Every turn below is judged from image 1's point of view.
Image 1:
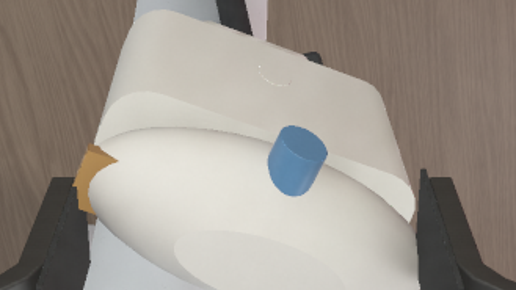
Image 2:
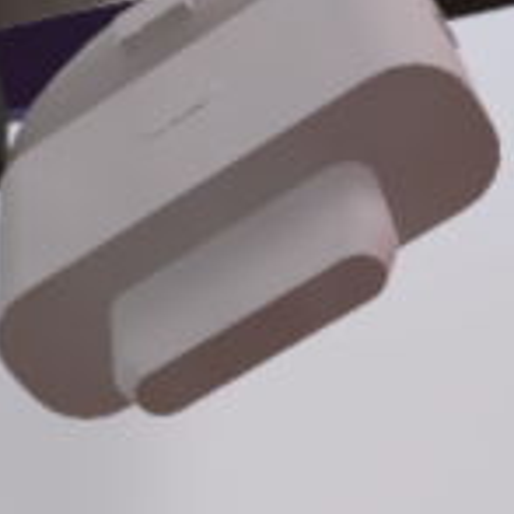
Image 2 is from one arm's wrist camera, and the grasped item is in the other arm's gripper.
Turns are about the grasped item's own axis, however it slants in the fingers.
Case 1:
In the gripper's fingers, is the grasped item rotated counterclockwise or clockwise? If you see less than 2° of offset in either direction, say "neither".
Clockwise
